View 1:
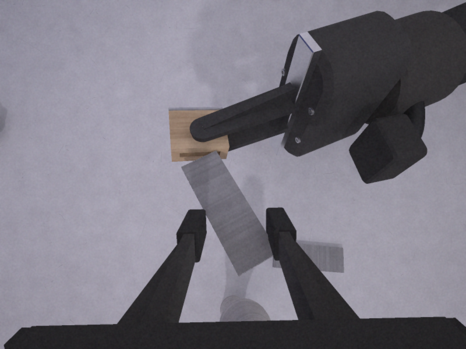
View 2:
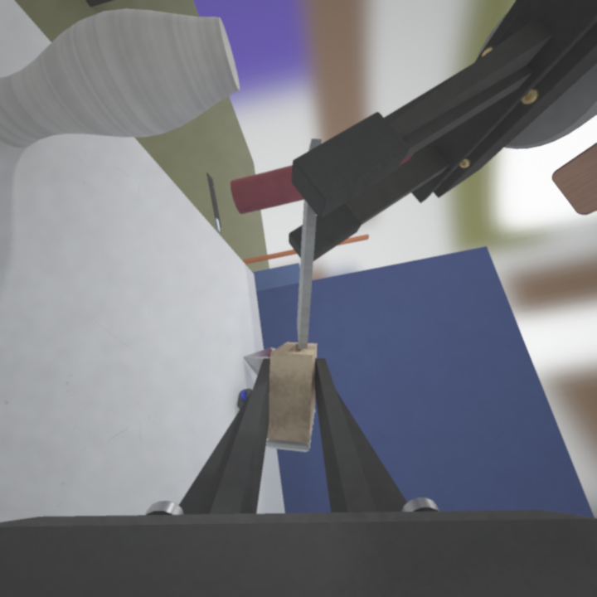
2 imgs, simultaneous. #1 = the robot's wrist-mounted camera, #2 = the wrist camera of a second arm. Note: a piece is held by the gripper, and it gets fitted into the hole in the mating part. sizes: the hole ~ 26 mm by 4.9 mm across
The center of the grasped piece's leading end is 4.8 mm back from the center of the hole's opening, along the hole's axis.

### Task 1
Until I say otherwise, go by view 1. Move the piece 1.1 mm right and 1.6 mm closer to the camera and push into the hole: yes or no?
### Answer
No. That move goes the wrong way. Tilt the piece's rear end 20.0° left, pivoting on its tip. Turn it 9.9° clockwise, as seen from its rear end. Move the piece 1.1 mm right and 1.6 mm farther from the camera. Then slide it straight in.
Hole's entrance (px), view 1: (200, 154)
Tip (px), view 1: (199, 159)
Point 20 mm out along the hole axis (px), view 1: (203, 182)
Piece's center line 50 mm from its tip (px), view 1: (237, 227)
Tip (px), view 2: (301, 336)
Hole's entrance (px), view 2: (297, 347)
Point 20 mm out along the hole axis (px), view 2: (299, 301)
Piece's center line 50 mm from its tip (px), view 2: (308, 215)
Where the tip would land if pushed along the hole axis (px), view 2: (301, 347)
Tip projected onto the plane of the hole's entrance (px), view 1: (198, 153)
